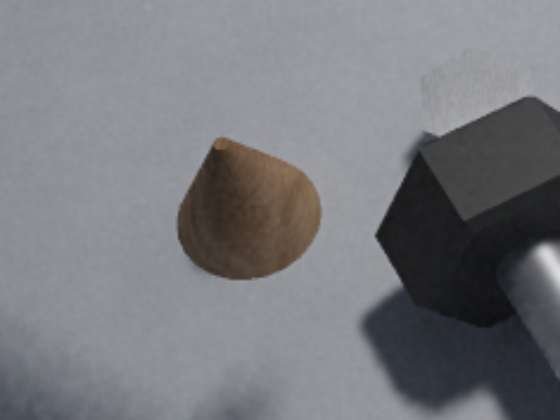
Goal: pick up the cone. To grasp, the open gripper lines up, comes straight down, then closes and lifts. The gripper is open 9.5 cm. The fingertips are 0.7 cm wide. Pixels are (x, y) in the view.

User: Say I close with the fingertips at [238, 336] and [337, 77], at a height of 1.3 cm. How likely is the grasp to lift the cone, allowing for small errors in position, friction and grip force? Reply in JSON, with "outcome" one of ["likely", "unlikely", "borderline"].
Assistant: {"outcome": "unlikely"}
